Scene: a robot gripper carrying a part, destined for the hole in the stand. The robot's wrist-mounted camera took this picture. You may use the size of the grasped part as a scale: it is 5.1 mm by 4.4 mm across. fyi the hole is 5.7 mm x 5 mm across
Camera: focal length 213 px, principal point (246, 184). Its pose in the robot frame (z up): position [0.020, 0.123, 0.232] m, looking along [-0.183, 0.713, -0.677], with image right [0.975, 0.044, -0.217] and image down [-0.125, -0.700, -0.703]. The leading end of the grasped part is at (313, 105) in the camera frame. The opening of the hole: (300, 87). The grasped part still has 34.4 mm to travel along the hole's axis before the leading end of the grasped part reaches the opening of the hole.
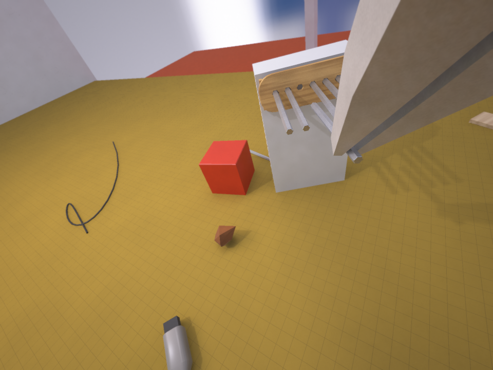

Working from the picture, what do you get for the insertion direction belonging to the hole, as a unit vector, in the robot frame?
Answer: [-0.08, 1.00, 0.00]
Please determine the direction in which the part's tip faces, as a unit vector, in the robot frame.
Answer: [-0.13, 0.99, -0.03]
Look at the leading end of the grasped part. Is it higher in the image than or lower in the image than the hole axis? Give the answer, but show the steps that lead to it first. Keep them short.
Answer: Tip at (313, 105), hole at (300, 87)
Gap along the axis ≈ 34.4 mm
Pushed straight in, it lands at (303, 89)
Its miss has a component of 1.9 px down in the image
Scale that way ≈ 1.18 px/mm
Offset = 1.9 / 1.18 = 1.6 mm
Answer: Lower
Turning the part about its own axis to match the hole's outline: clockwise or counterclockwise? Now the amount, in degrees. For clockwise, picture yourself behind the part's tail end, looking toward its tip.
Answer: Unclear from this view: probably between 15° clockwise and 26° counterclockwise. A closer look or another angle would help.
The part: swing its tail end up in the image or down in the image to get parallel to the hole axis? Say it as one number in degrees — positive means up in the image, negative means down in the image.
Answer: -2
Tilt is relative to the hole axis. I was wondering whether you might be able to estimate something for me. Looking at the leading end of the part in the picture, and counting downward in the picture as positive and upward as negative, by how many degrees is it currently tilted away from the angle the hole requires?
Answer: +2°
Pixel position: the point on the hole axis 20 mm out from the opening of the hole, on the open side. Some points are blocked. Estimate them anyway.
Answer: (305, 96)
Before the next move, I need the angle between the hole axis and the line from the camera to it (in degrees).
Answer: 24
